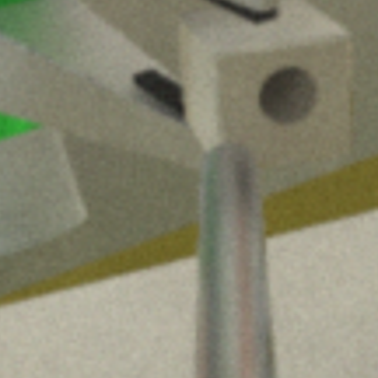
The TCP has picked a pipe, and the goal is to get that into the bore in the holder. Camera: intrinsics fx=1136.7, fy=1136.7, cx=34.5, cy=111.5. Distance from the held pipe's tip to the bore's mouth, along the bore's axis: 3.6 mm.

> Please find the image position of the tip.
(229, 168)
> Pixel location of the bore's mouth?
(288, 95)
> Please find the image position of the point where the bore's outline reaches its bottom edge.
(286, 124)
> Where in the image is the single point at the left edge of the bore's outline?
(258, 96)
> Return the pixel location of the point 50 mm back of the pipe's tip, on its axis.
(234, 352)
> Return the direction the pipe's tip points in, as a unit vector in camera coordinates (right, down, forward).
[0.15, -0.34, 0.93]
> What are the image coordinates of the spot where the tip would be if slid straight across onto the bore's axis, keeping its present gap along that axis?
(295, 103)
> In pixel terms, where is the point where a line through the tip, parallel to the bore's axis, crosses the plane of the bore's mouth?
(223, 160)
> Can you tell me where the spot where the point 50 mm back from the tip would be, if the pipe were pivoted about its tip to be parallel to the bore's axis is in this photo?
(345, 338)
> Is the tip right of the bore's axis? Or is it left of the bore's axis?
left
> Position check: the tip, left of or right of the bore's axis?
left
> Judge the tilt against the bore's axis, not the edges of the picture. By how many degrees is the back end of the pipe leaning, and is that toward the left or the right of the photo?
13°, toward the left.
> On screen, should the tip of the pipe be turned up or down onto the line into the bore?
down
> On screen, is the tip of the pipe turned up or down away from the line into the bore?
up
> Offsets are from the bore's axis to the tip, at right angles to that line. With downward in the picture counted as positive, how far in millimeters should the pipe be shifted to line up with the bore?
-10 mm
